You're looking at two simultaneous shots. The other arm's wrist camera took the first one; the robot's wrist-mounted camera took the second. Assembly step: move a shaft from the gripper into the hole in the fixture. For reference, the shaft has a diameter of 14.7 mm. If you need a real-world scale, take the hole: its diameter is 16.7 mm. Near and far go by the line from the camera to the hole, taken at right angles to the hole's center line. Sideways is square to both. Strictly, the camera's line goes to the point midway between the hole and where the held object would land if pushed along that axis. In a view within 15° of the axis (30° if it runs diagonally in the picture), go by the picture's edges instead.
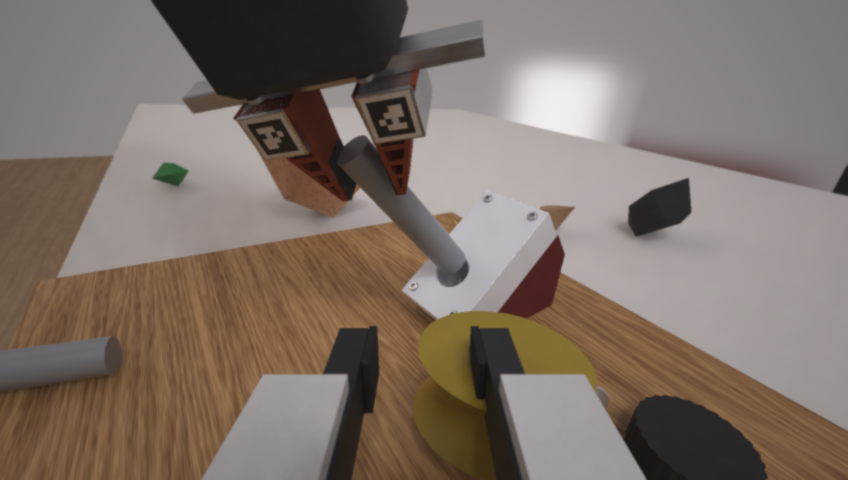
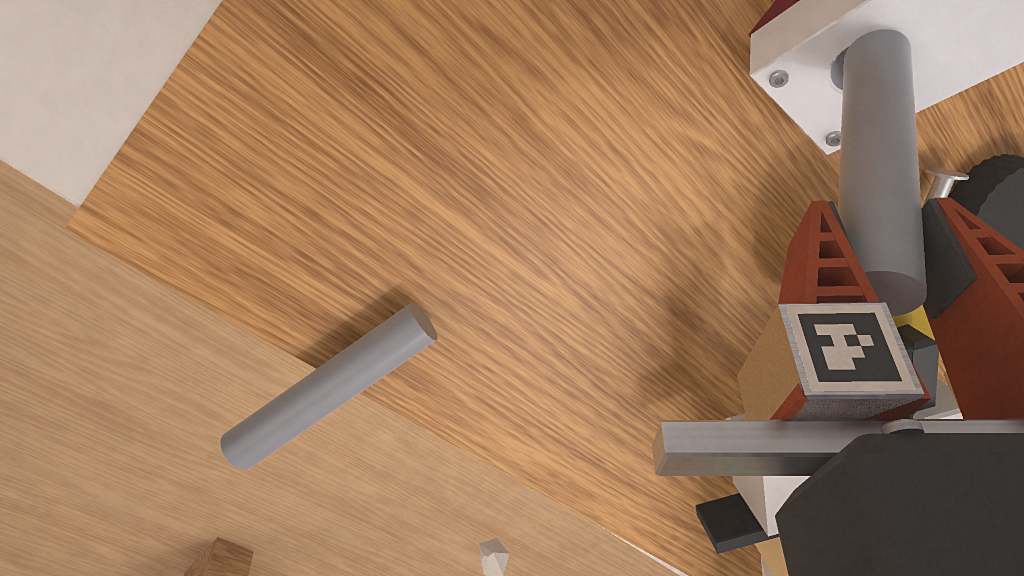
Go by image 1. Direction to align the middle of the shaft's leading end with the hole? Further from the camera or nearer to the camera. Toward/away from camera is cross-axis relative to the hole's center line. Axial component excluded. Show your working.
Image 1: tip at (452, 261), hole at (452, 271)
Image 2: tip at (876, 56), hole at (866, 69)
Let g be the gap along the axis, d the offset away from image 1's camera, and s the offset to the right in image 1
s ≈ 3.0 mm
In image 1 it looks 3.9 mm out along the axis: 0.63 g + 0.78 d - 0.01 s = 3.9
In image 2 it looks -2.5 mm out along the axis: 0.62 g - 0.78 d - 0.07 s = -2.5
Solving: g = 1.3 mm, d = 4.0 mm
=> Nearer

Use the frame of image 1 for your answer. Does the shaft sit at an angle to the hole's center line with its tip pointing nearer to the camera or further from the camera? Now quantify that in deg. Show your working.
If it were straight, the shaft would be seen about 40° from end-on
It's seen about 45° from end-on
Its rear end leans 45 - 40 = 5° further from the camera, so its tip points nearer to the camera
=> 5 deg nearer

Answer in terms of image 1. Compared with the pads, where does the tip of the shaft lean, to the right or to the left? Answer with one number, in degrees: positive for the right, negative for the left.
18

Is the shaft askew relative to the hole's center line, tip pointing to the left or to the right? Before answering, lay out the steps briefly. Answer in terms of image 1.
Tip at (452, 261)
50 mm back along its center line: (394, 197)
If it were straight, that would be at (403, 197)
The difference has a component of 7.5 px to the left
At about 2.45 px/mm, that's 7.5 / 2.45 = 3.1 mm
Its rear end leans asin(3.1 / 50) = 4° that way, so its tip points to the right
=> Right
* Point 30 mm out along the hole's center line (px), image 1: (425, 236)
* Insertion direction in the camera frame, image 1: [0.44, 0.56, 0.70]
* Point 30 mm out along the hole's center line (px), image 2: (876, 148)
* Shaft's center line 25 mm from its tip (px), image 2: (877, 117)
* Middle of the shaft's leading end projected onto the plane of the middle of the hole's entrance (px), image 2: (876, 52)
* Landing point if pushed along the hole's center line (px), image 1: (453, 262)

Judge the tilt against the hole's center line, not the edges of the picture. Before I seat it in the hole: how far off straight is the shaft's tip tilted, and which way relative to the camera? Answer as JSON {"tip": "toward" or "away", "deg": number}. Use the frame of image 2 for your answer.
{"tip": "away", "deg": 4}

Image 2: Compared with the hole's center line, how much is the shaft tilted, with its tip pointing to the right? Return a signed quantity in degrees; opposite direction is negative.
4

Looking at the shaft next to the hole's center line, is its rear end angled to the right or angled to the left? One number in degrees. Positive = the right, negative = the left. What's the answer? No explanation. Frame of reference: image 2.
-4
